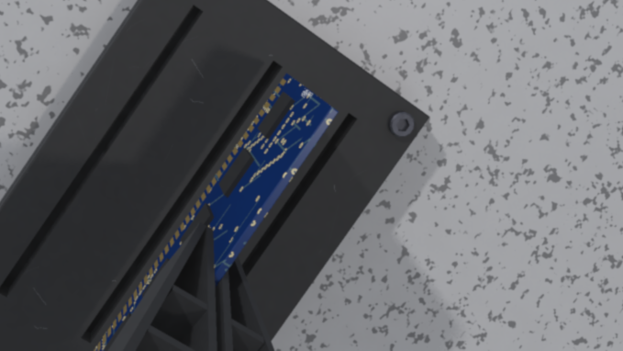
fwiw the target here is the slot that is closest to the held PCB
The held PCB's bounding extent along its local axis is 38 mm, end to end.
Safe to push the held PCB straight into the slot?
Yes. It's lined up and straight, so guide it straight in.
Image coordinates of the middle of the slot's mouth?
(180, 203)
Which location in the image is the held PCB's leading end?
(186, 221)
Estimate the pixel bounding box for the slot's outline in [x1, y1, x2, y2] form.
[82, 62, 280, 340]
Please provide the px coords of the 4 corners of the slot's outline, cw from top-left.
(271, 62), (280, 69), (92, 340), (82, 335)
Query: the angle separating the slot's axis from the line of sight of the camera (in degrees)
18
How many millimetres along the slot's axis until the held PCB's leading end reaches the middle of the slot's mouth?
13 mm
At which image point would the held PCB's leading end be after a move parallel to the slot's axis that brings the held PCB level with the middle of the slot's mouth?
(181, 203)
